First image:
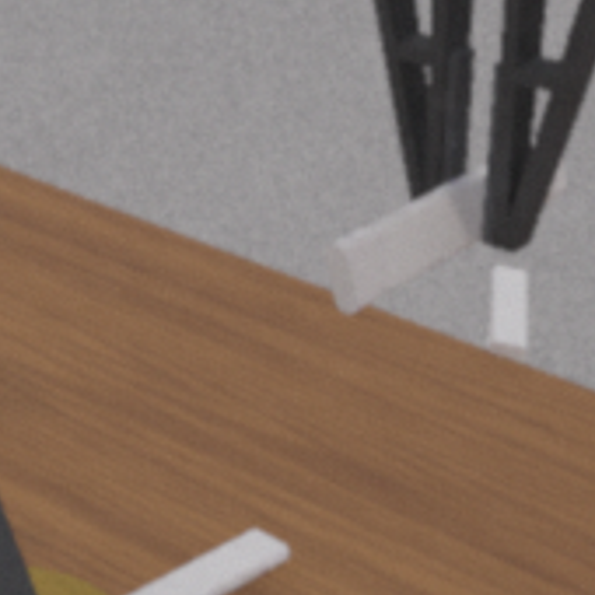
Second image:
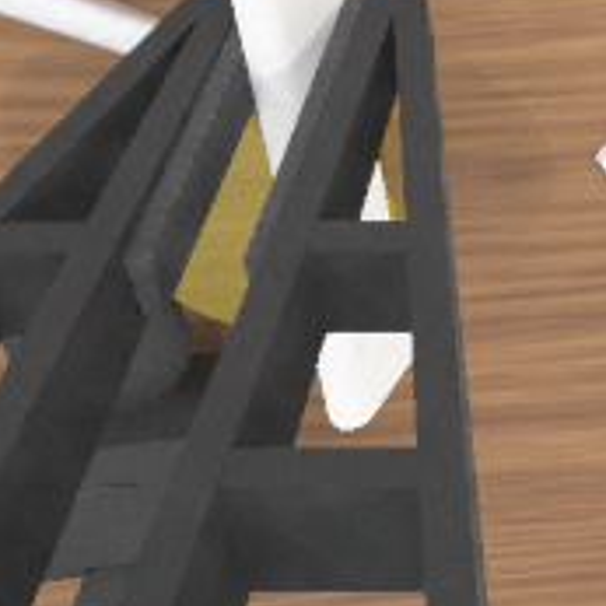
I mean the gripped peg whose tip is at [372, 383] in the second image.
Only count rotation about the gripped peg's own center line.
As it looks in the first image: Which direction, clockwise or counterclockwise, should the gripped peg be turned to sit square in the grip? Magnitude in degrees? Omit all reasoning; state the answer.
clockwise, 19 degrees

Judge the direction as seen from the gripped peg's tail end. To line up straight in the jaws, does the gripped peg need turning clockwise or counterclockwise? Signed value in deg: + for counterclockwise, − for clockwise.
19

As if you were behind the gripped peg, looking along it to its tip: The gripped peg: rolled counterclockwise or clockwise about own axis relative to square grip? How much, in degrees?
clockwise, 19 degrees

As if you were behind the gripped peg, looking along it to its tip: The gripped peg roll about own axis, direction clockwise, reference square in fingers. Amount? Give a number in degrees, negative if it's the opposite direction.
19
